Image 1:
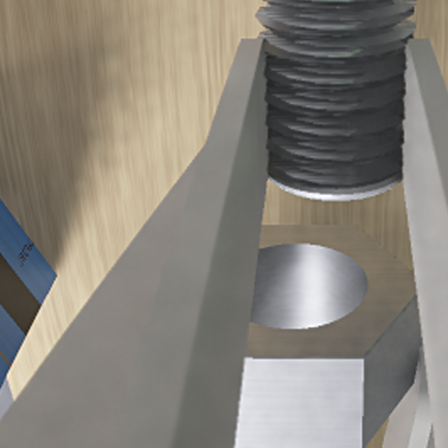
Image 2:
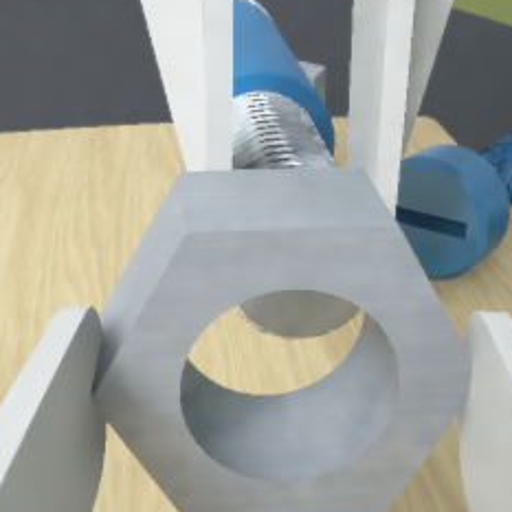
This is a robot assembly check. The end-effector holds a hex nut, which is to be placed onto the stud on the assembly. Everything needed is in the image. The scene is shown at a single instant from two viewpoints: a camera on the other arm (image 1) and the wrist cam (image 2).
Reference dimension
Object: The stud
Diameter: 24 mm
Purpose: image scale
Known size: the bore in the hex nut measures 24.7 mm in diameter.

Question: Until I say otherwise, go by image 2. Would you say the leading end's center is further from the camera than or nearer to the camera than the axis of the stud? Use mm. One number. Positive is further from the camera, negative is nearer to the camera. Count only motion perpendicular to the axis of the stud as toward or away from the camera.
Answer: -5.2
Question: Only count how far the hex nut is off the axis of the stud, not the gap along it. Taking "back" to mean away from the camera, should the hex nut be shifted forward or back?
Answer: back
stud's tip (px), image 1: x=336, y=167
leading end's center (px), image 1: x=293, y=283
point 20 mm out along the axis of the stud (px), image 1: x=336, y=272
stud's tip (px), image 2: x=303, y=271
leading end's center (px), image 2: x=270, y=311
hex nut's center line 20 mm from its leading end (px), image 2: x=290, y=388
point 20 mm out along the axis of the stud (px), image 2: x=324, y=332
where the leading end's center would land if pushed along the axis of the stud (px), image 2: x=255, y=251
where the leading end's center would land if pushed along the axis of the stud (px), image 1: x=289, y=177
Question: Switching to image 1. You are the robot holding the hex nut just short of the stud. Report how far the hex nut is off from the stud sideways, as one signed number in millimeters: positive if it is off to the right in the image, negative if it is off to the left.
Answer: -7.2 mm
